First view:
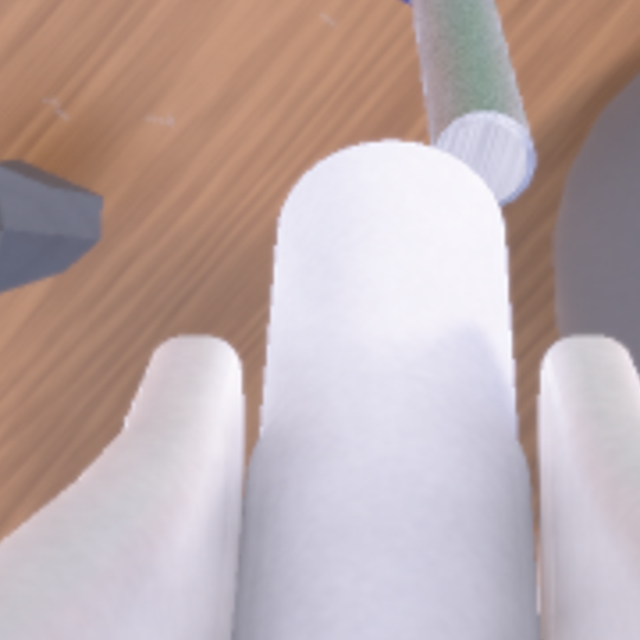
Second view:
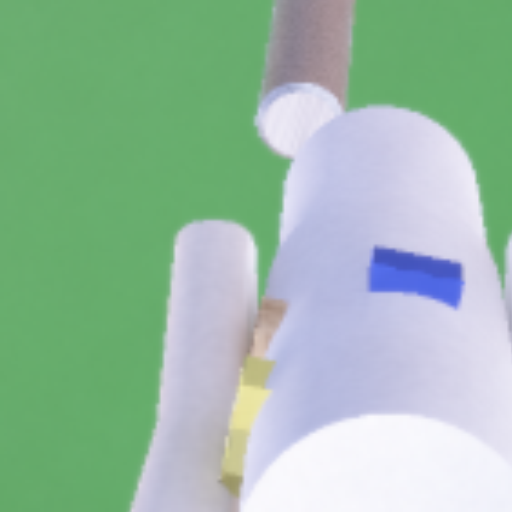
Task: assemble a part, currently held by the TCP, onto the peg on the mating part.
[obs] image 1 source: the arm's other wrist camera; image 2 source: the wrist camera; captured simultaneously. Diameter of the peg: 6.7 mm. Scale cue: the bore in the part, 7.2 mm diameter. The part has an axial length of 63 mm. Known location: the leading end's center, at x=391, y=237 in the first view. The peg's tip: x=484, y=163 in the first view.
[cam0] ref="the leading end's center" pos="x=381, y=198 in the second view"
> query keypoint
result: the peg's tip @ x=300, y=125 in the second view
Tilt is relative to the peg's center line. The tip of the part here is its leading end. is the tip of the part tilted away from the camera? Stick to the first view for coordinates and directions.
no
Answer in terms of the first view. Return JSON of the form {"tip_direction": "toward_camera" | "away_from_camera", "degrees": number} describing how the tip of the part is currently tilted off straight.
{"tip_direction": "toward_camera", "degrees": 13}
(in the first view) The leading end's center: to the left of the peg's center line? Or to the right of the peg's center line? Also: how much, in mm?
6 mm left
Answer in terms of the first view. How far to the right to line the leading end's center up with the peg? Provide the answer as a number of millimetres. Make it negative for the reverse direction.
+6
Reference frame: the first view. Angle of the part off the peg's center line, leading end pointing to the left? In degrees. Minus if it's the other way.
-4
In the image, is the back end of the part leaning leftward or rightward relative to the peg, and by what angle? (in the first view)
Leftward, 4°
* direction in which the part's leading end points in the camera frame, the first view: [0.01, -0.38, 0.92]
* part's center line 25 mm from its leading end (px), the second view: x=383, y=308
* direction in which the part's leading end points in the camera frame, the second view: [-0.01, -0.23, 0.97]
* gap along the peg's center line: 12 mm
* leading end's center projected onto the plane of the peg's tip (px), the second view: x=385, y=119
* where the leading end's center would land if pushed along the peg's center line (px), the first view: x=386, y=172
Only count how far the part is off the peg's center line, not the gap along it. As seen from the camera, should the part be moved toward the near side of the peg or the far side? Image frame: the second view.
far
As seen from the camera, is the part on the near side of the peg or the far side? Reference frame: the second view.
near
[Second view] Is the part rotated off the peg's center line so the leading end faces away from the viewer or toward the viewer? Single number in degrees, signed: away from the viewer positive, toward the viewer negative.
+13
